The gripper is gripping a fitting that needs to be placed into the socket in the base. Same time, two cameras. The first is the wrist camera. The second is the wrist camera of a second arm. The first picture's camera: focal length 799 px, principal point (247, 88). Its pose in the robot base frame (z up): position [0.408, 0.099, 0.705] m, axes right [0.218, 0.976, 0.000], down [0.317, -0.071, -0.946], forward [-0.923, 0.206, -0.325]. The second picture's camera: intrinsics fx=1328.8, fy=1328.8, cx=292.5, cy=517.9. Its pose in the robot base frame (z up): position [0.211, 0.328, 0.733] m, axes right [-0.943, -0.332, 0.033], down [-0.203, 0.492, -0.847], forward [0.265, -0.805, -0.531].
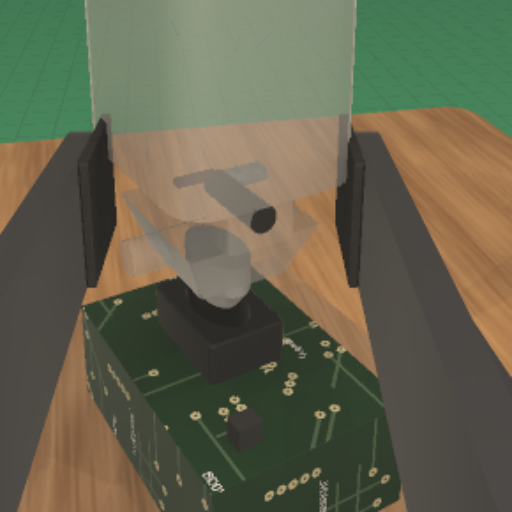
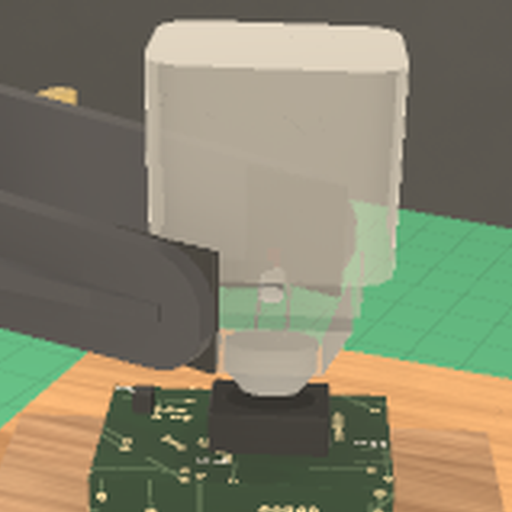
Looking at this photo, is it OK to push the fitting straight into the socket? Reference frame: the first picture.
Yes. It's lined up and straight, so guide it straight in.
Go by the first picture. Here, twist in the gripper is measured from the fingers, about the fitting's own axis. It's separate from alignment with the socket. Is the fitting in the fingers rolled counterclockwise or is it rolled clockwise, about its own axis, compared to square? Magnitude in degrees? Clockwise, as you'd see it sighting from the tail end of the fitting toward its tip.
Counterclockwise, 31°
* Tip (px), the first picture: (217, 293)
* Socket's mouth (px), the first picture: (217, 301)
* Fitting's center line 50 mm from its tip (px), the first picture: (213, 26)
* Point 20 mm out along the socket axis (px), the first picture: (216, 203)
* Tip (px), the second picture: (270, 389)
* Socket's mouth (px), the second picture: (270, 398)
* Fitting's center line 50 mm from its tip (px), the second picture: (276, 115)
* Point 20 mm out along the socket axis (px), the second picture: (273, 296)
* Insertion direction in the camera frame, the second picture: [-0.03, 0.85, 0.53]
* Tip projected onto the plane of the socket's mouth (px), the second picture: (270, 398)
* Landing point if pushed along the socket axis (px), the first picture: (217, 301)
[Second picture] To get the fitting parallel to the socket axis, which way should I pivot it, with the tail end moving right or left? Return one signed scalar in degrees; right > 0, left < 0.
0
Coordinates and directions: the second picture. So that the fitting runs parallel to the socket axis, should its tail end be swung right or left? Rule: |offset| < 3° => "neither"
neither
